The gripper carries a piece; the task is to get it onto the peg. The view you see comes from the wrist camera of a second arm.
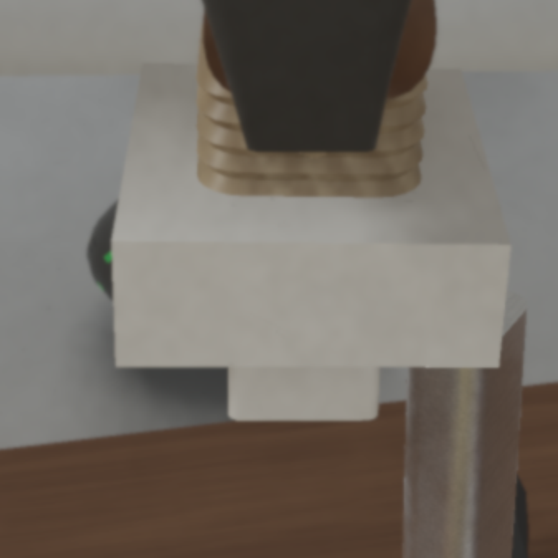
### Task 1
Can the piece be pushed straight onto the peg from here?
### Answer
Not yet. Swing the piece's rear end 2.0 degrees to the left, pivoting on its bottom. Turn it 31.7 degrees clockwise, as seen from its rear end. Move the piece 0.0228 m to the right and 0.0132 m further from the camera. Then slide it straight on.
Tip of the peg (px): x=468, y=318
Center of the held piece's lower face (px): x=301, y=361
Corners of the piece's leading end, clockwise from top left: x=231, y=306, x=365, y=307, x=378, y=421, x=228, y=421
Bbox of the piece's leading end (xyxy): [228, 306, 378, 421]
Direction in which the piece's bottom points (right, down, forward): [-0.06, 0.89, 0.45]

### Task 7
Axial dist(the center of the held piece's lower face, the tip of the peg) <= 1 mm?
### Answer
Yes
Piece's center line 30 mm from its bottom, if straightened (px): x=299, y=156
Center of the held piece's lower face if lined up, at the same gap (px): x=468, y=313
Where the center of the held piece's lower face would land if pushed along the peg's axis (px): x=301, y=366
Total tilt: 2.6 degrees
